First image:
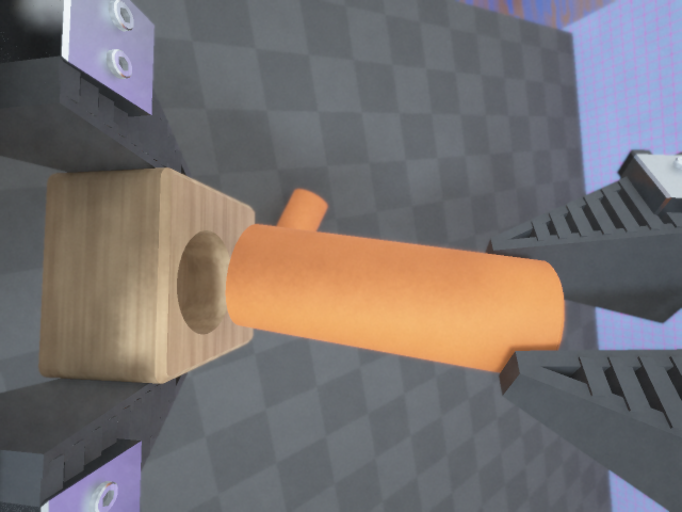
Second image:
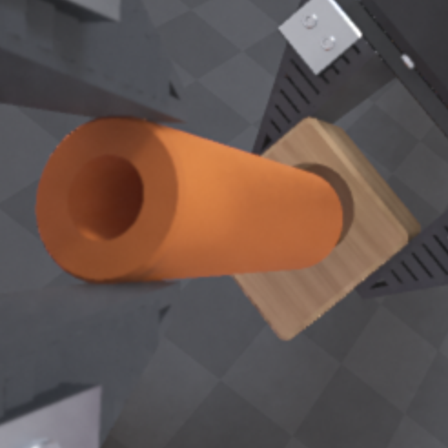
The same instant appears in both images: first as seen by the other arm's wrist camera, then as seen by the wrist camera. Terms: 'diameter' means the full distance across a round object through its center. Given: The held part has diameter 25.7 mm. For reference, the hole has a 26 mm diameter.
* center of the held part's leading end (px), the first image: (251, 274)
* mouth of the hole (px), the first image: (208, 281)
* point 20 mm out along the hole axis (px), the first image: (284, 282)
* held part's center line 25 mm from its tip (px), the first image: (348, 289)
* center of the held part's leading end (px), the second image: (295, 219)
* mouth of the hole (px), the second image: (309, 208)
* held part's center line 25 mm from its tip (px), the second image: (247, 214)
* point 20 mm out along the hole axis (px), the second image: (282, 213)
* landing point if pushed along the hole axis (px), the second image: (309, 217)
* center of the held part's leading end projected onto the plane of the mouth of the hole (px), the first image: (211, 274)
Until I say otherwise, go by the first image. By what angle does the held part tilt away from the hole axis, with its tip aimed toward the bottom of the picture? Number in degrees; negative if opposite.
-8
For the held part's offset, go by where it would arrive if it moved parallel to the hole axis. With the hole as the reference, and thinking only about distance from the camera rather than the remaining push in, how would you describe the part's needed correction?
Closer to the camera
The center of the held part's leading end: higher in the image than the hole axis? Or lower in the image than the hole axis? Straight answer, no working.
higher
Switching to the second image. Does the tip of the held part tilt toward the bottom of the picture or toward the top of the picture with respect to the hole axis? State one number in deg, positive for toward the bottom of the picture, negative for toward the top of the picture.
8
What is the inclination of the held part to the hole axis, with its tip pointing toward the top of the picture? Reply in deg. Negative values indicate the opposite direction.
-8
